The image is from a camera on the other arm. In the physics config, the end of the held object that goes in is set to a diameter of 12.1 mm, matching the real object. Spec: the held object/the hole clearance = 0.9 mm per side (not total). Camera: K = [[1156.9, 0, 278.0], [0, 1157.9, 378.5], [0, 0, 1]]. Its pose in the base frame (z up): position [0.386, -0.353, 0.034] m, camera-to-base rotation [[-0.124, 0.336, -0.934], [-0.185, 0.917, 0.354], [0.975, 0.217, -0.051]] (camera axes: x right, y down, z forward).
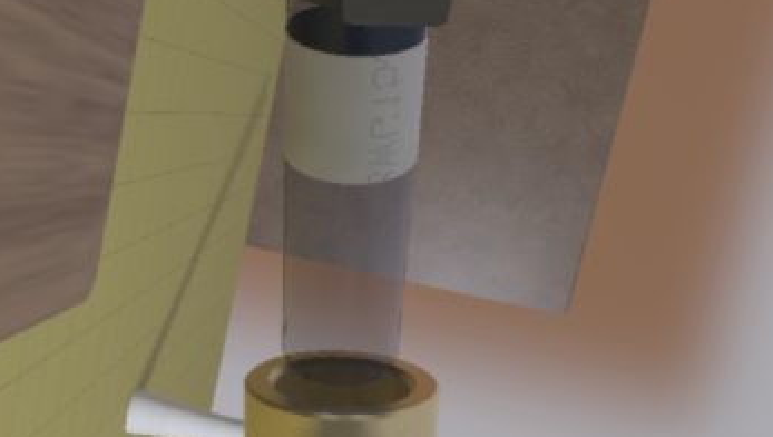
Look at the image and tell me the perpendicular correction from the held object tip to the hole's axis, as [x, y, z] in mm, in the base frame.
[2.8, -0.1, 0.5]
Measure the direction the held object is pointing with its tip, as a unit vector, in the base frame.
[-0.31, 0.94, 0.13]
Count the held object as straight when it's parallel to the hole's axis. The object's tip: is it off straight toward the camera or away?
Away, by 18°.
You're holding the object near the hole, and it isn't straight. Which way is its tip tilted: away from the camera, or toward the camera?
away
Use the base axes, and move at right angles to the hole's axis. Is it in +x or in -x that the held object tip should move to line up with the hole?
+x
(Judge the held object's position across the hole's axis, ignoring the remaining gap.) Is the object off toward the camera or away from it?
away
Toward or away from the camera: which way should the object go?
Toward the camera
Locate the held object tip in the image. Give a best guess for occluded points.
(339, 354)
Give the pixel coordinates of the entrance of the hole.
(342, 380)
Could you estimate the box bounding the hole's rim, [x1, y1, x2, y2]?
[274, 358, 410, 404]
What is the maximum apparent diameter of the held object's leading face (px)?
104 px
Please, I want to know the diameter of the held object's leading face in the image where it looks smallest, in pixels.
62 px
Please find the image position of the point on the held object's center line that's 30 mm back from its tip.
(353, 80)
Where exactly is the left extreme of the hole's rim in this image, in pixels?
(274, 377)
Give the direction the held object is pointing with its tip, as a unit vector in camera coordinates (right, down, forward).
[-0.01, 0.79, 0.62]
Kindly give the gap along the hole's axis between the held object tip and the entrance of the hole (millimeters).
2 mm
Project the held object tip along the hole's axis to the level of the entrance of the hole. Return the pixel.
(339, 370)
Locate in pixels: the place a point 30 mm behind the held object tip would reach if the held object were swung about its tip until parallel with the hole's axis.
(352, 54)
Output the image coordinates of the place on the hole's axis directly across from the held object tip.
(342, 363)
